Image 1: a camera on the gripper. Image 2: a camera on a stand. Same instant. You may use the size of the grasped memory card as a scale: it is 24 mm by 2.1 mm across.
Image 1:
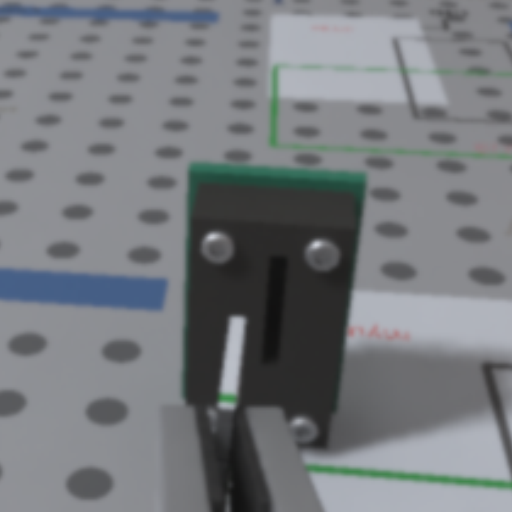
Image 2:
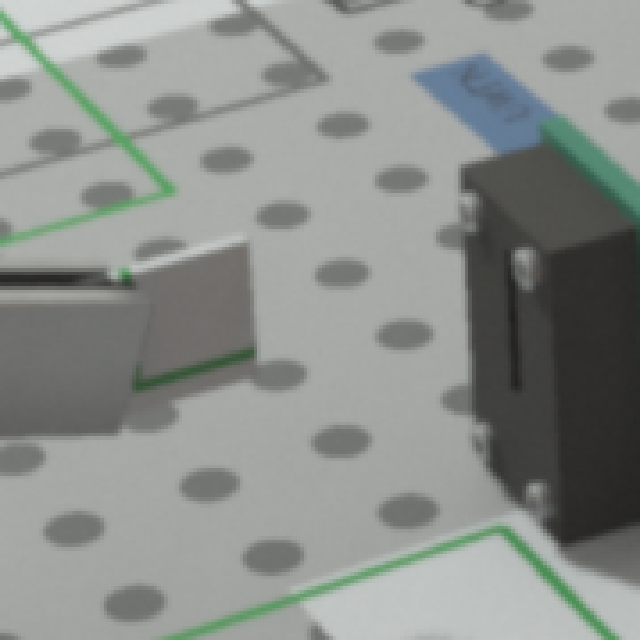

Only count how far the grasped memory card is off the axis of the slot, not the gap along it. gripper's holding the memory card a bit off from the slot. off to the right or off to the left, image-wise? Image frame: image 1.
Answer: to the left
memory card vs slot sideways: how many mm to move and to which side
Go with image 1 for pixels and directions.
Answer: 5.9 mm, right
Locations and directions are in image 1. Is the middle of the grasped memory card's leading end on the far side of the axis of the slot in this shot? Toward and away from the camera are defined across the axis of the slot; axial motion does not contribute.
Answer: No
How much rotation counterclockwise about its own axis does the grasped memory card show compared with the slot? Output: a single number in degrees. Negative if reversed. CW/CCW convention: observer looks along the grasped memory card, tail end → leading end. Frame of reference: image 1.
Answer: -1
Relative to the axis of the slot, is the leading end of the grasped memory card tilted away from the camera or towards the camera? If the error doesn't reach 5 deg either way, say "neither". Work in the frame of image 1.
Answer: neither
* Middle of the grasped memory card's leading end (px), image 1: [232, 380]
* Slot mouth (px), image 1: [274, 312]
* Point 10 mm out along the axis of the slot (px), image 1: [272, 341]
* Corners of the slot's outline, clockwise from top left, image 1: [269, 255], [288, 256], [278, 365], [261, 364]
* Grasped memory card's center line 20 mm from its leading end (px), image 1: [222, 467]
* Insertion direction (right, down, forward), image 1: [0.17, -0.53, 0.83]
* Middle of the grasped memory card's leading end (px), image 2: [252, 305]
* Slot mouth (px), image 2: [513, 324]
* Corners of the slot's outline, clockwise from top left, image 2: [504, 247], [514, 257], [522, 399], [512, 389]
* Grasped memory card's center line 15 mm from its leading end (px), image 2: [159, 332]
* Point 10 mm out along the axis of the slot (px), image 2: [454, 341]
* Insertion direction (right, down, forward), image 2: [0.90, -0.23, 0.38]
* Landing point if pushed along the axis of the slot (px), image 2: [493, 234]
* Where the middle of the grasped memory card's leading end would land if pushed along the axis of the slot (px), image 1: [248, 252]
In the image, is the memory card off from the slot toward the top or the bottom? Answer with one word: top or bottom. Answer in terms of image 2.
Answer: top
